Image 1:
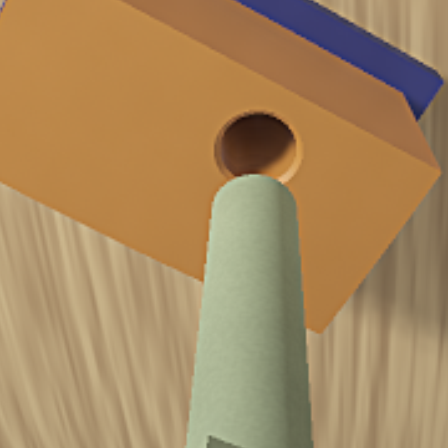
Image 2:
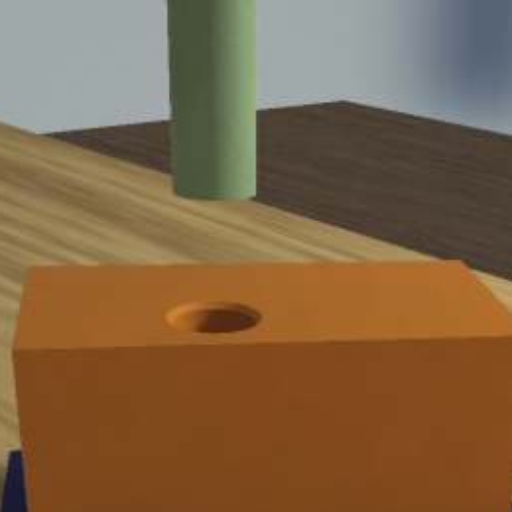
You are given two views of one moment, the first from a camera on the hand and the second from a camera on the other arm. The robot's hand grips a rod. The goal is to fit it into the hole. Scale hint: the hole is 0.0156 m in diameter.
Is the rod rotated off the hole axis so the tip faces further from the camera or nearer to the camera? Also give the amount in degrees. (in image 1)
2° nearer

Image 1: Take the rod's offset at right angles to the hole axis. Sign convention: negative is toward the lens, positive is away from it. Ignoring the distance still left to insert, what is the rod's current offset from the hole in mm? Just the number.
0.9

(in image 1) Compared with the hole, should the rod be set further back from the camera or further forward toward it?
Further forward

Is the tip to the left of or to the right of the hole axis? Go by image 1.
left

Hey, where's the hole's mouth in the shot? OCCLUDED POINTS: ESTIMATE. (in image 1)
[258, 151]

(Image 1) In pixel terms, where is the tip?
[254, 211]

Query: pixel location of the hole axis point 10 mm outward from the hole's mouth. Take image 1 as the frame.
[258, 173]

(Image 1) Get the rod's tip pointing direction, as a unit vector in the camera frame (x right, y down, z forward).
[0.02, -0.36, 0.93]

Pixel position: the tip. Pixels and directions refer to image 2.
[214, 192]

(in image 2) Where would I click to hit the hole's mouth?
[214, 316]

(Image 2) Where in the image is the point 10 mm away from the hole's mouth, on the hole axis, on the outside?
[214, 264]

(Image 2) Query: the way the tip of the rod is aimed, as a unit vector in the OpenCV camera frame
[-0.03, 0.90, 0.43]

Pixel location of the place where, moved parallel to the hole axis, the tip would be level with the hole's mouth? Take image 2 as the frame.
[215, 314]

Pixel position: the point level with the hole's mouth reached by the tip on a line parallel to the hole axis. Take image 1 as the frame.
[254, 155]
